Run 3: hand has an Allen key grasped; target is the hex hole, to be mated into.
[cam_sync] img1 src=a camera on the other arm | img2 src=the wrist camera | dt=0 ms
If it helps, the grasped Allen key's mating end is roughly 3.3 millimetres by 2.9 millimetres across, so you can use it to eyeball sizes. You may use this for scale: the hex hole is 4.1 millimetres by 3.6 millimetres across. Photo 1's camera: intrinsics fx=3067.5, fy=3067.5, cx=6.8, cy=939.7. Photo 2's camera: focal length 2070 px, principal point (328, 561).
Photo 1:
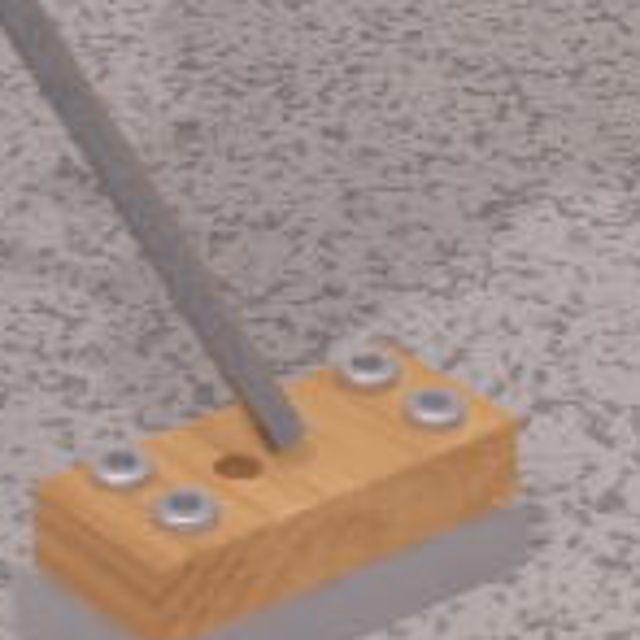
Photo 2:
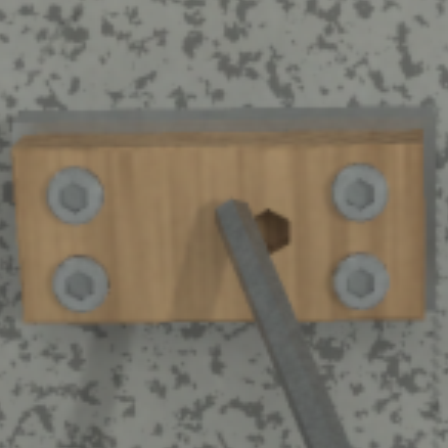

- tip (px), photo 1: (289, 441)
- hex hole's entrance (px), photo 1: (238, 467)
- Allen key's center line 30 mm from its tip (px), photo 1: (74, 100)
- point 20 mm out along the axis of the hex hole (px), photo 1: (244, 223)
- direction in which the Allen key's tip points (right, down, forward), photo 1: [0.55, 0.76, 0.36]
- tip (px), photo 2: (230, 211)
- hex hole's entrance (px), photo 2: (268, 232)
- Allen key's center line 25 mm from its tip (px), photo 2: (315, 416)
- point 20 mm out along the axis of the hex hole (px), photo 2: (253, 290)
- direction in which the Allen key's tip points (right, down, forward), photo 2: [-0.29, -0.74, 0.61]
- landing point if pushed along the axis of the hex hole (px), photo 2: (232, 206)
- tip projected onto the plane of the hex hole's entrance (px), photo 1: (288, 466)
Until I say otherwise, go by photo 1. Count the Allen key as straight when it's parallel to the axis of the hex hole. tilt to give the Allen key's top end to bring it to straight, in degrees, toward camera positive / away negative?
+11°
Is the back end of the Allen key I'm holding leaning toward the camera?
No.
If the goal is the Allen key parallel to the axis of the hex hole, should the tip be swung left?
yes
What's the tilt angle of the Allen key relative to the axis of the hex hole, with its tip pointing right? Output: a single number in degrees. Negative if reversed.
+33
